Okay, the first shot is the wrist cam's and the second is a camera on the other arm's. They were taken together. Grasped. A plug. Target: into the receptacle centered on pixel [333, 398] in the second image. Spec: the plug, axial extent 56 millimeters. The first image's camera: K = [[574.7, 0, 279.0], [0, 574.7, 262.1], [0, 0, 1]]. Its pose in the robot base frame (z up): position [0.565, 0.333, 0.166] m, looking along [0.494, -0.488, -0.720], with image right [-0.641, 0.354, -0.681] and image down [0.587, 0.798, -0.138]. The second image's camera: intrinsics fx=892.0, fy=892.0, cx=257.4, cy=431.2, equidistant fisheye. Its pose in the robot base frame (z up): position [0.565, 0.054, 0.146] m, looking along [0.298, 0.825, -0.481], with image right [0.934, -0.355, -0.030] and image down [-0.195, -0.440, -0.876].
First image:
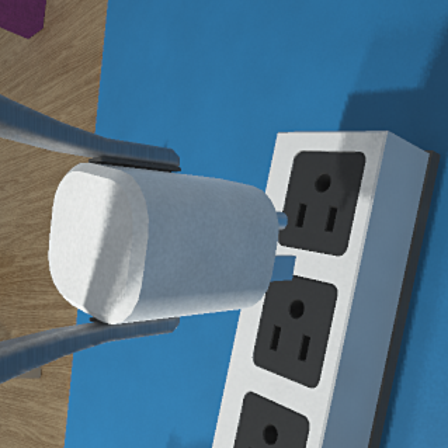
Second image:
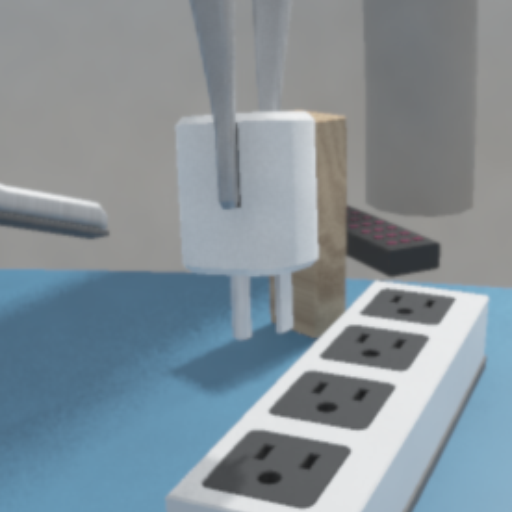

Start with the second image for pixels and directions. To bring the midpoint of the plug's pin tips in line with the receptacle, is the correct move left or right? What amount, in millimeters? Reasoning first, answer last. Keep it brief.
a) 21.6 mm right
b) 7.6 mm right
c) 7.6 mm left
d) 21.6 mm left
Tip at (253, 333), receptacle at (333, 398)
Gap along the axis ≈ 27.7 mm
Pushed straight in, it lands at (257, 427)
Its miss has a component of 77.0 px left
Scale that way ≈ 3.57 px/mm
Offset = 77.0 / 3.57 = 21.6 mm
So: a

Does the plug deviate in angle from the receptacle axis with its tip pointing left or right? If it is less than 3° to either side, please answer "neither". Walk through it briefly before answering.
Tip at (253, 333)
50 mm back along its center line: (245, 138)
If it were straight, that would be at (247, 141)
The difference has a component of 3.1 px left
At about 4.11 px/mm, that's 3.1 / 4.11 = 0.8 mm
Its tail end leans asin(0.8 / 50) = 1° that way, so its tip points right
So: neither

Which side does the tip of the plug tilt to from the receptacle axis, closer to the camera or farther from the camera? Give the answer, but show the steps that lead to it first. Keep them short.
If it were straight, the plug would be seen about 68° from end-on
It's seen about 77° from end-on
Its tail end leans 77 - 68 = 9° farther from the camera, so its tip points closer to the camera
So: Closer

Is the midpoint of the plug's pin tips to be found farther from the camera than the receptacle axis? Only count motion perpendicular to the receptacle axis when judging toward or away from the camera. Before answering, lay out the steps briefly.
The second image: tip at (253, 333), receptacle at (333, 398)
The first image: tip at (278, 242), receptacle at (292, 326)
Let g be the gap along the axis, d the offset away from the second image's camera, and s the offset to the right in the second image
s ≈ -21.6 mm
In the second image it looks 16.6 mm out along the axis: 0.89 g + 0.45 d + 0.02 s = 16.6
In the first image it looks -21.7 mm across the axis (down is positive): 0.97 d + 0.22 s = -21.7
Solving: g = 28.0 mm, d = -17.5 mm
So: No

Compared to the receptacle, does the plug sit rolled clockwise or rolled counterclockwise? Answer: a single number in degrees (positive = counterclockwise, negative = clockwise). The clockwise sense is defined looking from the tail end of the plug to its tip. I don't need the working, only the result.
-5

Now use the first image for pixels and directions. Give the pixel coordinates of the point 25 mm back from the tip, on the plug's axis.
(208, 242)

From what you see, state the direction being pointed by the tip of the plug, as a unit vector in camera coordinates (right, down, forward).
[0.65, -0.02, 0.76]

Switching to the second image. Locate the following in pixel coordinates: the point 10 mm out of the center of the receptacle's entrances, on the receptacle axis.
(334, 366)

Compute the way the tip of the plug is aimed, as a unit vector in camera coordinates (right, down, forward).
[0.04, 0.94, 0.33]

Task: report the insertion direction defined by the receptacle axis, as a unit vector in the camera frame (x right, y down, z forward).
[0.03, 0.88, 0.48]

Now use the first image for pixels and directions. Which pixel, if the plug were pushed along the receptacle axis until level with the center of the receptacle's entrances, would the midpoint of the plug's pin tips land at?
(341, 257)
